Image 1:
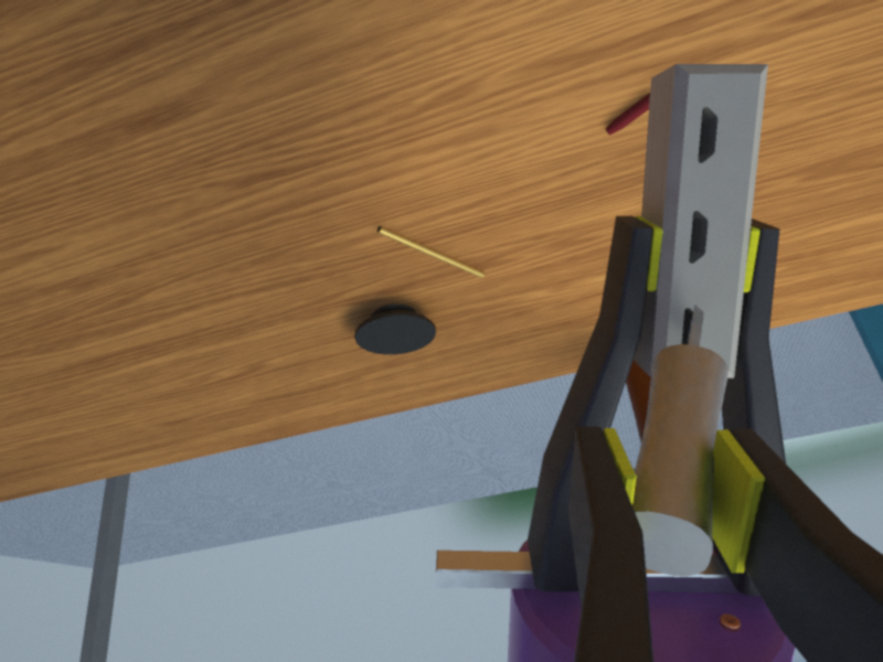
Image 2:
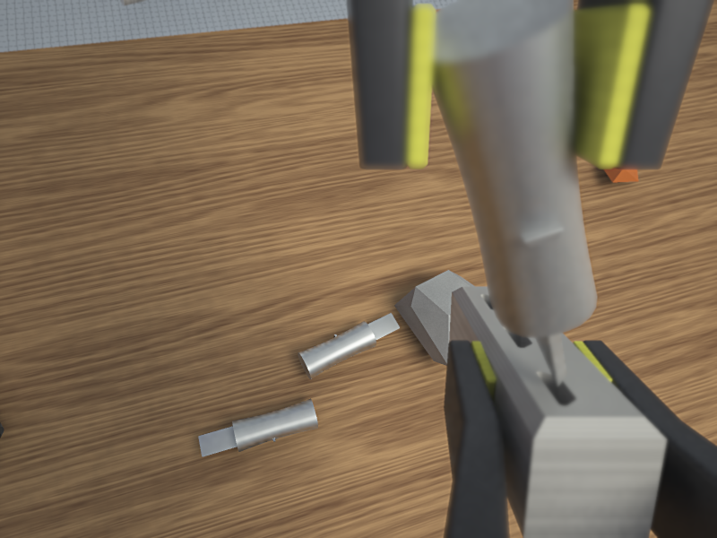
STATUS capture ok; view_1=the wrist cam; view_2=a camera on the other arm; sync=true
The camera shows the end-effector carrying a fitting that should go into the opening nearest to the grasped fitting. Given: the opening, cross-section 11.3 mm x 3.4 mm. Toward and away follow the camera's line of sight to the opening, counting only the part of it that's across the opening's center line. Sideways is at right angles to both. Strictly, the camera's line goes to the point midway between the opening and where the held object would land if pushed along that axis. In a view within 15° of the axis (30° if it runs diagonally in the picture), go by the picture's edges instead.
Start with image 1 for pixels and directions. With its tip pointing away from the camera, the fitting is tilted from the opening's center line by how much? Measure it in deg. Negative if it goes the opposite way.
5.9
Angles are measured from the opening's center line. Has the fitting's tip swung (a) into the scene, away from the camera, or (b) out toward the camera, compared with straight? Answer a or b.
a
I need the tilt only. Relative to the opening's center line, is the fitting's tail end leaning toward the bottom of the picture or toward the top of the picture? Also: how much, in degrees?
33.6° down
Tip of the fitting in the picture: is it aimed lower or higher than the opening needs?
higher
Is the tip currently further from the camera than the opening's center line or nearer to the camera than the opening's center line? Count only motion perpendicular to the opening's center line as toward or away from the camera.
Nearer
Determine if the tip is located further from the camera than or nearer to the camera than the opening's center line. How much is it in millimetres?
1.5 mm nearer
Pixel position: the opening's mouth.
(690, 332)
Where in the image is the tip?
(696, 323)
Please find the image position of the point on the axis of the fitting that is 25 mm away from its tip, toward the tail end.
(684, 402)
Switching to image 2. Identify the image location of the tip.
(552, 360)
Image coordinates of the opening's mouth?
(557, 387)
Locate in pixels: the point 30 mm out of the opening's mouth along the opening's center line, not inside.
(578, 201)
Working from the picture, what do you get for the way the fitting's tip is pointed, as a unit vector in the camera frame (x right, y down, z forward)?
[0.35, 0.68, 0.64]
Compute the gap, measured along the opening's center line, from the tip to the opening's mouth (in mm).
3.4
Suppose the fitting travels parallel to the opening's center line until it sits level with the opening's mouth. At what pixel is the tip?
(550, 379)
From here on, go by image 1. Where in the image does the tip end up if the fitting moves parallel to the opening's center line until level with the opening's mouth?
(691, 320)
